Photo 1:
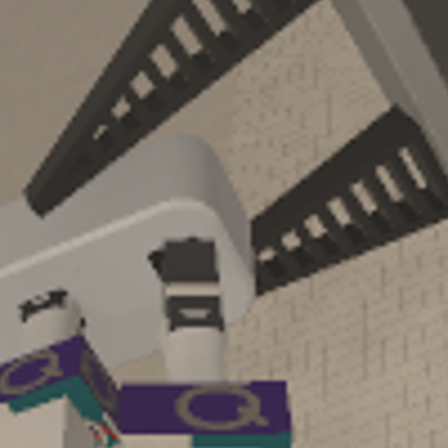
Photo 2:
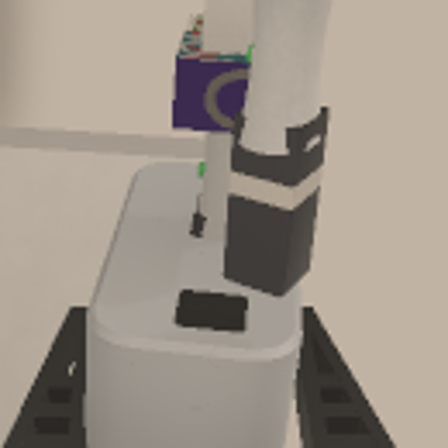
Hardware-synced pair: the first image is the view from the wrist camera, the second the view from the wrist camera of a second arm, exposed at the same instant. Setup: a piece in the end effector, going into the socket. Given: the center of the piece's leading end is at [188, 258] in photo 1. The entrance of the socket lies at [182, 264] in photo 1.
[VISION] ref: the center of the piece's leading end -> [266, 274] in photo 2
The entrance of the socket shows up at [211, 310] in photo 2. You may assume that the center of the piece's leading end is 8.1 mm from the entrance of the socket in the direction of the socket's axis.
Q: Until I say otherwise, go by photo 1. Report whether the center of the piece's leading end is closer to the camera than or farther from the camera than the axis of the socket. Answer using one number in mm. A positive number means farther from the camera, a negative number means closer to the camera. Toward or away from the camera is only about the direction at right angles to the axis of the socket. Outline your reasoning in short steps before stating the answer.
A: Photo 1: leading end at [188, 258], socket at [182, 264]
Photo 2: leading end at [266, 274], socket at [211, 310]
Let g be the gap along the axis, d the offset away from photo 1's camera, and s the offset to the right in photo 1
s ≈ 1.0 mm
In photo 1 it looks -0.9 mm out along the axis: 0.59 g + 0.81 d = -0.9
In photo 2 it looks 4.9 mm out along the axis: 0.85 g + 0.22 d - 0.48 s = 4.9
Solving: g = 8.2 mm, d = -7.1 mm
So: -7.1
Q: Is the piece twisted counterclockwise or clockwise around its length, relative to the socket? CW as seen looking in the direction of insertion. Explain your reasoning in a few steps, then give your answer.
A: Across its leading end, its midline runs from [162, 259] to [214, 258]
Matched to the socket, that would run from [165, 268] to [212, 249]
So it's rolled about 26° clockwise
So: Clockwise
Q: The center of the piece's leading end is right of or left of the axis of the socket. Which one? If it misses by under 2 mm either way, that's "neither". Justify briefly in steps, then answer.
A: Leading end at [188, 258], socket at [182, 264]
Gap along the axis ≈ 8.1 mm
Pushed straight in, it lands at [187, 228]
Its miss has a component of 6.3 px right
Scale that way ≈ 6.21 px/mm
Offset = 6.3 / 6.21 = 1.0 mm
So: neither
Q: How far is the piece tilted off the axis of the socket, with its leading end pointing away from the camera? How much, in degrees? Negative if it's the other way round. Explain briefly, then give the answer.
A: If it were straight, the piece would be seen about 36° from end-on
It's seen about 37° from end-on
Its back end leans 37 - 36 = 1° farther from the camera, so its leading end points closer to the camera
So: -1
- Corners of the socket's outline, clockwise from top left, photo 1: [145, 254], [196, 234], [218, 275], [168, 294]
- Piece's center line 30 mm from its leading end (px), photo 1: [198, 392]
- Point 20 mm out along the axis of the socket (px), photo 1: [183, 344]
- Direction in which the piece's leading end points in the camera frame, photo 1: [-0.02, -0.74, 0.67]
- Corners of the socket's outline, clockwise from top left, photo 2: [179, 288], [248, 296], [245, 333], [173, 325]
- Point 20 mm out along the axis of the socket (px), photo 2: [225, 165]
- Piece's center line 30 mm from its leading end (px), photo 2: [290, 23]
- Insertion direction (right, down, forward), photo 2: [-0.04, 0.86, 0.50]
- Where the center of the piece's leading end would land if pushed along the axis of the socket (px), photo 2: [259, 331]
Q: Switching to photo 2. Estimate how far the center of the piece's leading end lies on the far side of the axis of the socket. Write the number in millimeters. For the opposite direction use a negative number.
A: -3.6
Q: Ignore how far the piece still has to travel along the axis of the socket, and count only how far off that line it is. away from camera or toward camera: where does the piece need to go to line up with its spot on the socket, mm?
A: away from camera, 3.6 mm
